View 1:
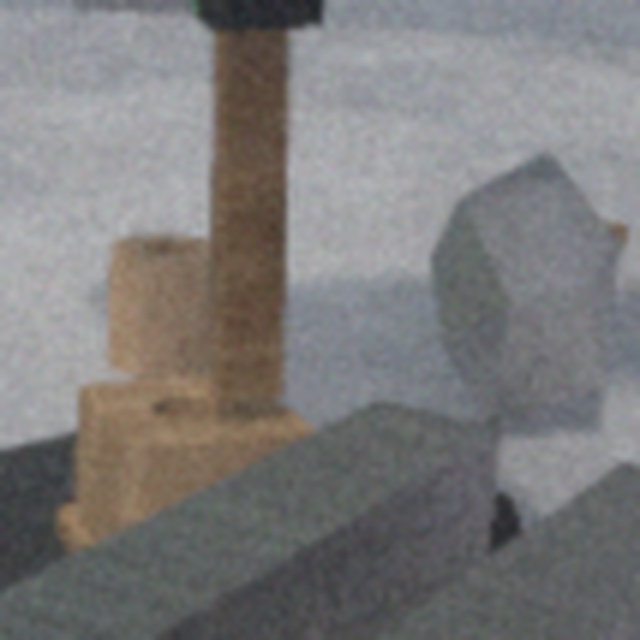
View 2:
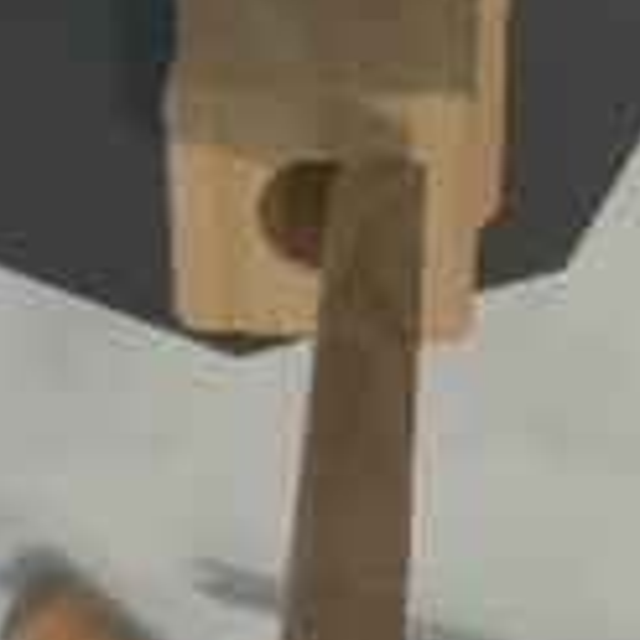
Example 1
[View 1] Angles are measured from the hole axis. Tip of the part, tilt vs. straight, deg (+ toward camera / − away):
-2°
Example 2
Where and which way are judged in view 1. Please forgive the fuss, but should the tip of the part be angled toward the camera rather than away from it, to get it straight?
Yes
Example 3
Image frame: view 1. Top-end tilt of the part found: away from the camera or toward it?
The top end is tilted 2° toward the camera.
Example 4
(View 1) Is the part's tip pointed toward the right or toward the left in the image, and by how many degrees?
Toward the right, 2°
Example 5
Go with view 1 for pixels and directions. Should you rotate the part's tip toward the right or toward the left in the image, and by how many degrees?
Toward the left, 2°
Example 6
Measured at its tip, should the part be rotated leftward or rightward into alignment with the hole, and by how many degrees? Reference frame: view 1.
Leftward, 2°
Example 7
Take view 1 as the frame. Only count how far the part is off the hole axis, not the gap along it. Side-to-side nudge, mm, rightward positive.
-6 mm
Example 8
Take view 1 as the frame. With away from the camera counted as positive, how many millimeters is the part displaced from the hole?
-3 mm
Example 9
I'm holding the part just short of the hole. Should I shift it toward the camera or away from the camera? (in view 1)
I should shift it away from the camera.
